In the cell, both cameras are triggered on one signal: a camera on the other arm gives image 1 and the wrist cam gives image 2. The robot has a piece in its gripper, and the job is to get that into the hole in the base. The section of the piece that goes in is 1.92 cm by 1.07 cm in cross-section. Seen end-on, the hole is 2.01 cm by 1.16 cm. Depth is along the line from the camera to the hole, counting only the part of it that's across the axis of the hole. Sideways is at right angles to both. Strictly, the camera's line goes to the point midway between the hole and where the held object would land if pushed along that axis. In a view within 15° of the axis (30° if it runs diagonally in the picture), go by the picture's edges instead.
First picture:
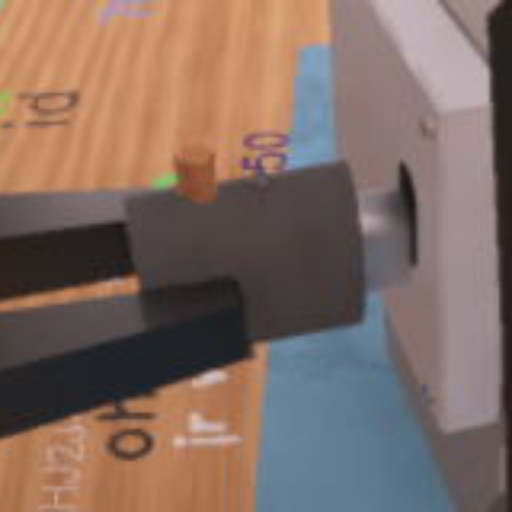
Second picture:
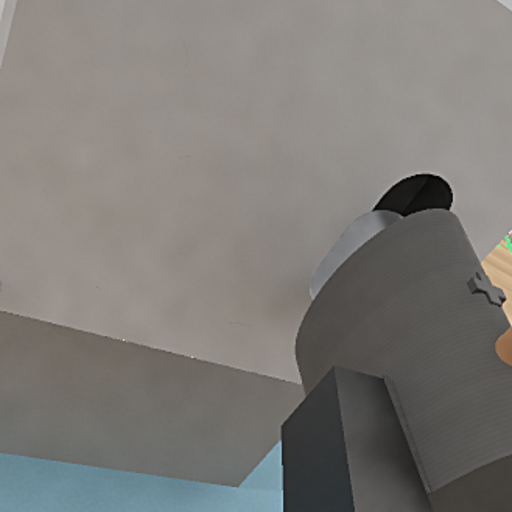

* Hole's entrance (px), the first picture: (407, 214)
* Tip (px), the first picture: (403, 235)
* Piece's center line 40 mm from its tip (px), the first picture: (177, 276)
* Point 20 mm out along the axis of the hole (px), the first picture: (293, 235)
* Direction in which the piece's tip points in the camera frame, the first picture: [0.95, -0.15, 0.26]
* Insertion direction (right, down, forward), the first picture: [0.95, -0.15, 0.26]
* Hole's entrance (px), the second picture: (395, 232)
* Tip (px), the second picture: (357, 259)
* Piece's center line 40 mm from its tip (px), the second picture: (435, 476)
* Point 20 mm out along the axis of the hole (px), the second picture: (435, 329)
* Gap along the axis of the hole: 0.1 mm
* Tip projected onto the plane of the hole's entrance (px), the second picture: (357, 258)
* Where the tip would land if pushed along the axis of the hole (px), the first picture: (404, 235)
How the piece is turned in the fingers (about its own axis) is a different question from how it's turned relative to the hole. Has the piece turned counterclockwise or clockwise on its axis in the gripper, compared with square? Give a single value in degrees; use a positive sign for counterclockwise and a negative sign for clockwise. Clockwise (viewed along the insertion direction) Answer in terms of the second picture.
0.0
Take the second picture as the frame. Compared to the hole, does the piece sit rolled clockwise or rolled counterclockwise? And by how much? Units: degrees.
0.0°
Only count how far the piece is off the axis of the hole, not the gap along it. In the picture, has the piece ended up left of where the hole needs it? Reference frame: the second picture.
Yes
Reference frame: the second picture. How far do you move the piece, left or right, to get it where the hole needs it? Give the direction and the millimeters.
6.6 mm right
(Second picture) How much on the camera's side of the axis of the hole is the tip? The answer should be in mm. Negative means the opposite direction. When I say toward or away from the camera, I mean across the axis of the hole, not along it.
-1.6
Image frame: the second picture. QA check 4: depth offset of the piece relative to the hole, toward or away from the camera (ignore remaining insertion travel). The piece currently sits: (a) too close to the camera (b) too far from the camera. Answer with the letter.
b
